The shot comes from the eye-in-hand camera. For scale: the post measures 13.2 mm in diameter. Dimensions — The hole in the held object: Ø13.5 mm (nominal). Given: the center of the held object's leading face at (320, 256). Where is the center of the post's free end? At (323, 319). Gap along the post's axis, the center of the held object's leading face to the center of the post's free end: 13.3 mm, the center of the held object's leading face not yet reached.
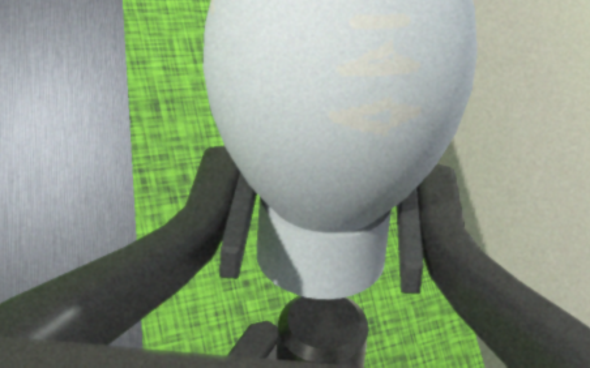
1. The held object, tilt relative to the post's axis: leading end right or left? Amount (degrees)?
0°

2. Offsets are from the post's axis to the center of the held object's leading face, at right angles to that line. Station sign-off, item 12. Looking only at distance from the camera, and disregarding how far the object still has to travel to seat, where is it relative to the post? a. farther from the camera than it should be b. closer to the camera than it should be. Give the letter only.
b

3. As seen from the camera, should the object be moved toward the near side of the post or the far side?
far

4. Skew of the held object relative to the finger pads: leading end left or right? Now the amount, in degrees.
left, 1°

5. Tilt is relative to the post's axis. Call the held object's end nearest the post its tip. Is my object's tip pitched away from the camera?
No.

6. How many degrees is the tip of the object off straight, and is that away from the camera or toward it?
8°, toward the camera
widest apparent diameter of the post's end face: 73 px
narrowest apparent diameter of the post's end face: 57 px
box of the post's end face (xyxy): [287, 291, 359, 349]
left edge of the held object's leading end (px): (256, 250)
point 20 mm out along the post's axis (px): (333, 217)
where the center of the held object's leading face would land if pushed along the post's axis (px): (314, 322)
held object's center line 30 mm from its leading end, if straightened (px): (335, 82)
